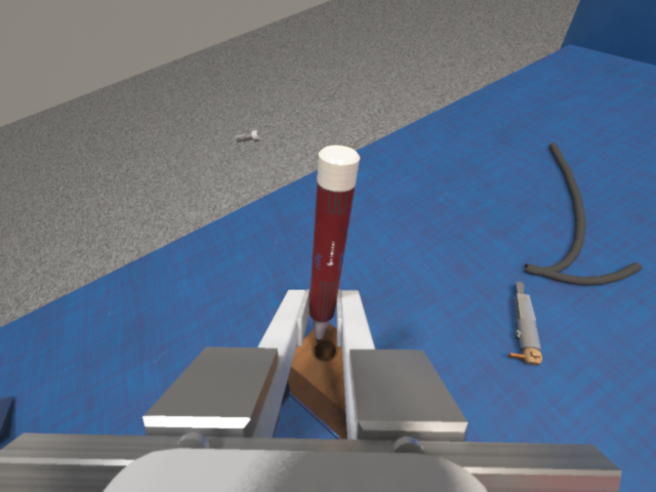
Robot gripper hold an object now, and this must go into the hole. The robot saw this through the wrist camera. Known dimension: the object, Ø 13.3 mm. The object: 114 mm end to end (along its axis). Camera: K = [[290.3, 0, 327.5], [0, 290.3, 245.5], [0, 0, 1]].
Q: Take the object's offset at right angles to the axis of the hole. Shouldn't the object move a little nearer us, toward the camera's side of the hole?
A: No
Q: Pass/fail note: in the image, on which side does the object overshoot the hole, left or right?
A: Left
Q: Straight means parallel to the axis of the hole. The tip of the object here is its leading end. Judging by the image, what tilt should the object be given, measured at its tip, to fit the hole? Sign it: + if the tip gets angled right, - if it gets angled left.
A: 5°
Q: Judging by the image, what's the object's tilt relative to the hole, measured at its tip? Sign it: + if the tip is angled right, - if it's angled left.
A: -5°
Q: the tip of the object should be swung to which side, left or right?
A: right
